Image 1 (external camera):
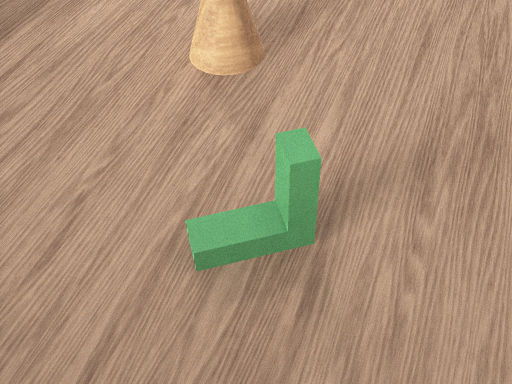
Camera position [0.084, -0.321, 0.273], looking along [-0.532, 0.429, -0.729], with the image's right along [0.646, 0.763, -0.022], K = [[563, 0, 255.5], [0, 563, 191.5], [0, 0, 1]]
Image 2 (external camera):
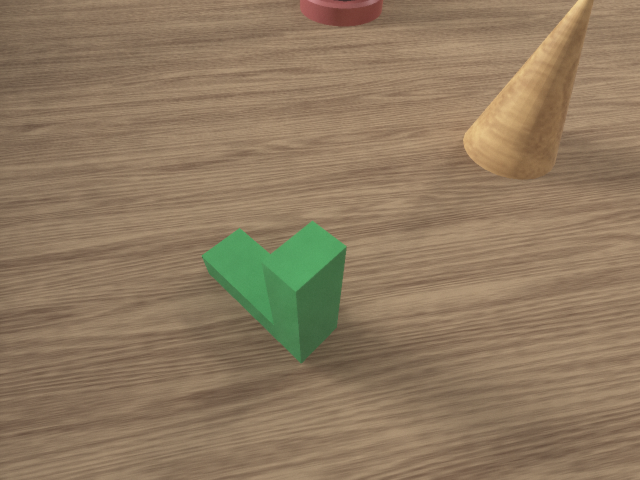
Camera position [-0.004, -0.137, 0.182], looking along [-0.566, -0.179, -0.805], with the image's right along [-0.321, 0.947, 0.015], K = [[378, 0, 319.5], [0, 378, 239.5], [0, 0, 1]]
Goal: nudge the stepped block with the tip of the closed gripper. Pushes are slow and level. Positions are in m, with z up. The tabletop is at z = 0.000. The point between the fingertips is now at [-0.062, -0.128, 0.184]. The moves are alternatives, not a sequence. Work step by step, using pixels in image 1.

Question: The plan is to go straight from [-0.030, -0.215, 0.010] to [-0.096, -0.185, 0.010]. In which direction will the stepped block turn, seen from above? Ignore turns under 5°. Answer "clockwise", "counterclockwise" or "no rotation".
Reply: Center of mass: [268, 211]
Path: [280, 316] to [245, 216]
Looking along the push, its line passes 0.012 m left of the center of mass.
Pushing on the left turns it clockwise.
Answer: clockwise

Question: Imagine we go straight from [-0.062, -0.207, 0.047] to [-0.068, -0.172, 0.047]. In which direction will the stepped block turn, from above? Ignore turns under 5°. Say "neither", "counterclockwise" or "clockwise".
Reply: Center of mass: [268, 211]
Path: [252, 228] to [292, 190]
Looking along the push, its line passes 0.013 m right of the center of mass.
Pushing on the right turns it counterclockwise.
Answer: counterclockwise

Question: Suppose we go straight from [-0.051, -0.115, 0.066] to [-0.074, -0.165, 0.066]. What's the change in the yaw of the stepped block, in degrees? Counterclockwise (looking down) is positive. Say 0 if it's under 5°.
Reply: Center of mass: [268, 211]
Path: [390, 133] to [295, 153]
The line of the push goes through the center of mass.
That leaves almost no lever to turn it.
Answer: 0
